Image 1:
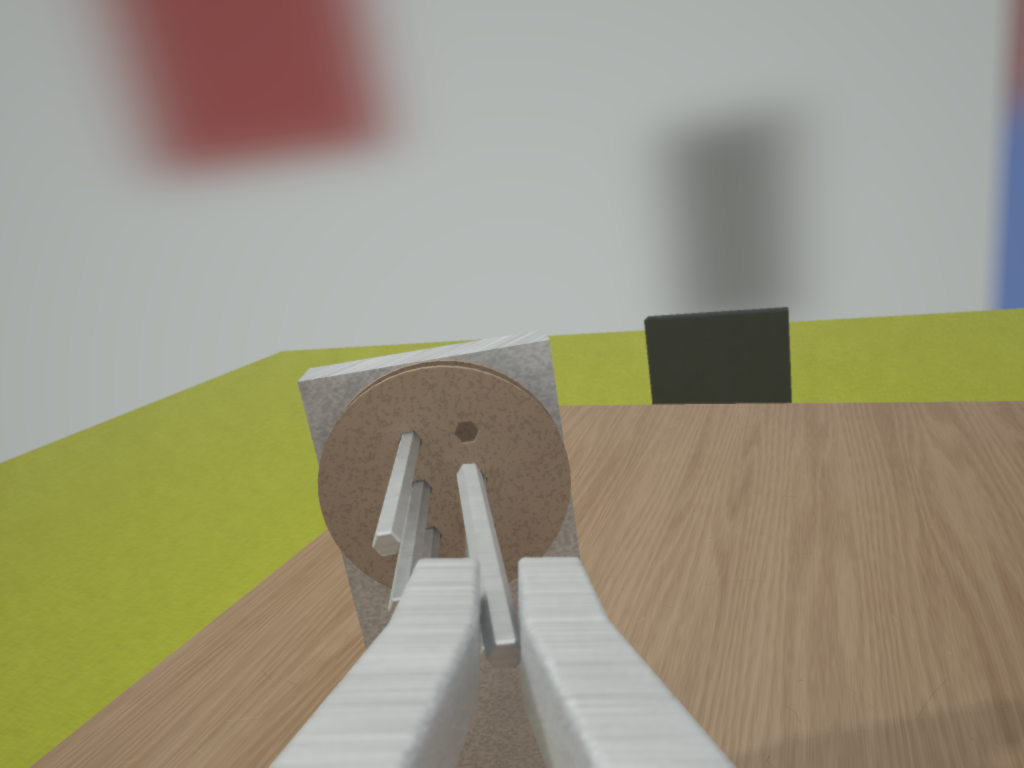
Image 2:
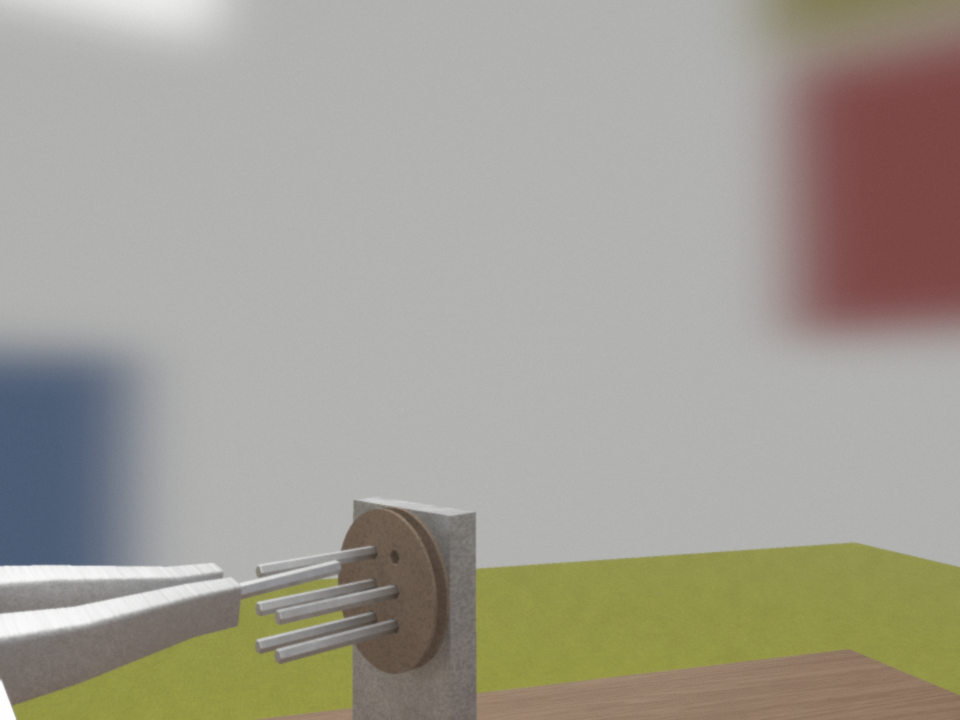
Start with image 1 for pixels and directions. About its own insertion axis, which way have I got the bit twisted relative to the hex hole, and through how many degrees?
Clockwise, through 9 degrees.
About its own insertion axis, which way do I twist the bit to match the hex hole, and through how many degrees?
Counterclockwise, through 9 degrees.
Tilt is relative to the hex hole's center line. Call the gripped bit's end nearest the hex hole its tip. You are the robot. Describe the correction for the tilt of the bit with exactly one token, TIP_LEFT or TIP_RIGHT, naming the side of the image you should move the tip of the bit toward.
TIP_RIGHT
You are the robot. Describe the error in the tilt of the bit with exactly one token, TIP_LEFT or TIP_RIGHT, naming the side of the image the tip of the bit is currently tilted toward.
TIP_LEFT
